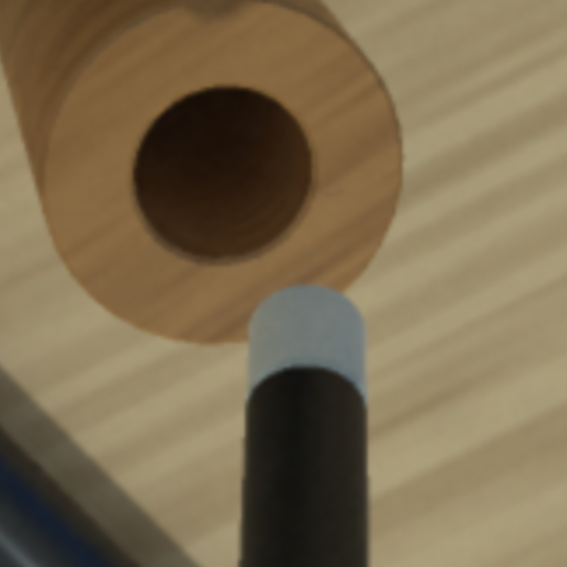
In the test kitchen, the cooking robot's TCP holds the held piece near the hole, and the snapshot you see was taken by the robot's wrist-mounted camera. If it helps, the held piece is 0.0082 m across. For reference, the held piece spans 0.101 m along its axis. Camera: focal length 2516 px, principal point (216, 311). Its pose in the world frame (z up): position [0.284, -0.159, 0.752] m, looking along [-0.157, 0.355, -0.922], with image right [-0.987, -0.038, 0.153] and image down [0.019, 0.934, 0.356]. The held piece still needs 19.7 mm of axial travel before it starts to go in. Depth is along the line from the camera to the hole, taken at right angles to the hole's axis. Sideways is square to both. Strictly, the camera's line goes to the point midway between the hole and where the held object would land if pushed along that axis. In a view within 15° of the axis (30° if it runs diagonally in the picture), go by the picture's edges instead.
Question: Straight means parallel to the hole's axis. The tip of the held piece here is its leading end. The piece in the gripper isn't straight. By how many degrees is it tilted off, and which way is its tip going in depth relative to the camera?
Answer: 10°, tip toward the camera
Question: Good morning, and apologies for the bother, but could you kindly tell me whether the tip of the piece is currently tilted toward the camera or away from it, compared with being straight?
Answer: Toward
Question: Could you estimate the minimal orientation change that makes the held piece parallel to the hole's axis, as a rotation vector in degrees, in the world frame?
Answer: [16, -10, 0]
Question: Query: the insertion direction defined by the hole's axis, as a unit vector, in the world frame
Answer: [0.00, 0.00, -1.00]
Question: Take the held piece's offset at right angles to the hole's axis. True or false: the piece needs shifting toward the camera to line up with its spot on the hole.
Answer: True
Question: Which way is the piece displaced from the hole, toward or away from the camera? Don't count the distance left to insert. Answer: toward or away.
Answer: away
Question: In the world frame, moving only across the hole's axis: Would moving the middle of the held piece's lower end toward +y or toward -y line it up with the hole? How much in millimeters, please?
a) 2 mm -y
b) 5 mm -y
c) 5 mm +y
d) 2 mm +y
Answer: b
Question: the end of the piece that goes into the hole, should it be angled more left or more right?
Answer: left
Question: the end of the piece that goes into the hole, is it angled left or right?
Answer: right
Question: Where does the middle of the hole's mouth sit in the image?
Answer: (224, 174)
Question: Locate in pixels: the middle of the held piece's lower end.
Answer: (307, 323)
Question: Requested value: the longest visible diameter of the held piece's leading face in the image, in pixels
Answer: 88
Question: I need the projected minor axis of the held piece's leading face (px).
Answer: 70
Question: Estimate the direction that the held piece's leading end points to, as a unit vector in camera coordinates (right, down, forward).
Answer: [0.04, -0.60, 0.80]
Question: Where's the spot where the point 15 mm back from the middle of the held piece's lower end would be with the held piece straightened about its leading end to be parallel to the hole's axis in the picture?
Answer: (350, 406)
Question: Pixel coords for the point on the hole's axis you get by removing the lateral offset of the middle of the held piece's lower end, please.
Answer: (268, 261)
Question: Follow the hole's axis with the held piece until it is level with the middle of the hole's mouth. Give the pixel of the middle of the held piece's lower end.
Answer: (260, 232)
